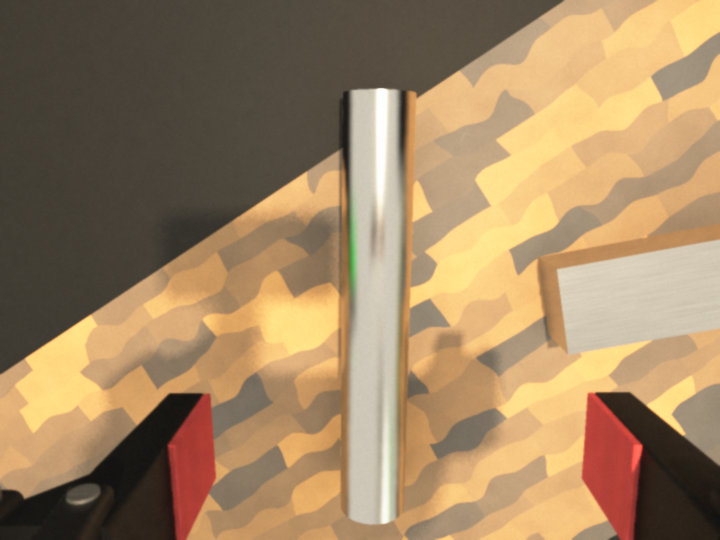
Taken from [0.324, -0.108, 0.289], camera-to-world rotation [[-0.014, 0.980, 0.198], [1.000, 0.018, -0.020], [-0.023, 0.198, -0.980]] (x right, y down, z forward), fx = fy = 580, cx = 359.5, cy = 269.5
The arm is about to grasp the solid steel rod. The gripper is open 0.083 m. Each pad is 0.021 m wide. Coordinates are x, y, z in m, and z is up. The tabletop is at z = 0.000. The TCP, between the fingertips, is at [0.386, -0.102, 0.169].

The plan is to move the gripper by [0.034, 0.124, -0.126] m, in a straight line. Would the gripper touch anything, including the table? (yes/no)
no

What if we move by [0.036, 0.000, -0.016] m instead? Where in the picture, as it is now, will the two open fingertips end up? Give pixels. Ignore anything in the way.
[235, 531] and [549, 532]

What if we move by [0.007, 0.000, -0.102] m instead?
[283, 330] and [491, 329]

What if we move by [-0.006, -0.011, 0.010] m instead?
[147, 432] and [548, 432]
